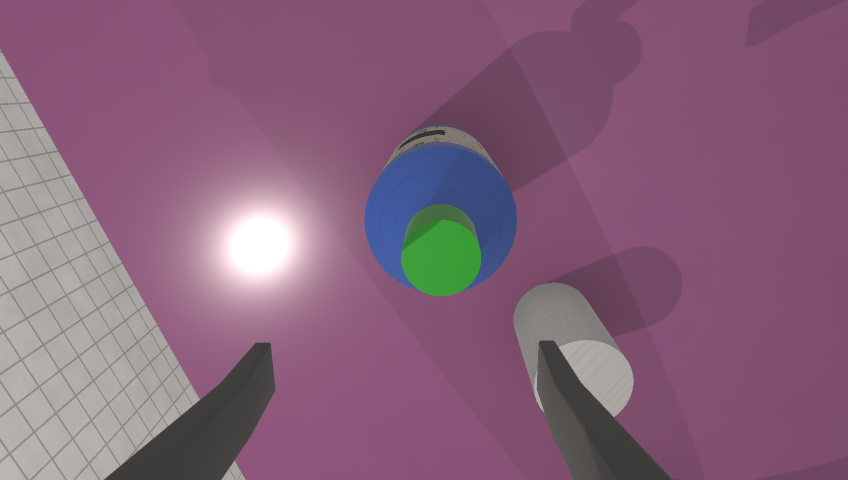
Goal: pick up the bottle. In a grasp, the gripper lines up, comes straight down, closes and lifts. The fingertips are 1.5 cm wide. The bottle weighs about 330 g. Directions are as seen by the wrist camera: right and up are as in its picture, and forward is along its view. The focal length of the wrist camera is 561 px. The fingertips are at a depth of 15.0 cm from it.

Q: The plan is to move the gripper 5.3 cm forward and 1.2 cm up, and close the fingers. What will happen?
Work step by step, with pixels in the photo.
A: Open fingertips: [310, 302] and [506, 300]
Their height above the table: 16.8 cm
Way in: clear.
The fingers overlap it by 0.2 cm from their tips.
They only catch its edge, so the first finger pushes it aside.
Answer: A finger catches its edge, and pushes it aside.

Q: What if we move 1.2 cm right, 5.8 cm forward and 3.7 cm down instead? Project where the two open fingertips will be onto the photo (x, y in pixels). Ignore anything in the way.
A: [347, 431] and [538, 431]

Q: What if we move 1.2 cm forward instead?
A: [284, 357] and [528, 356]
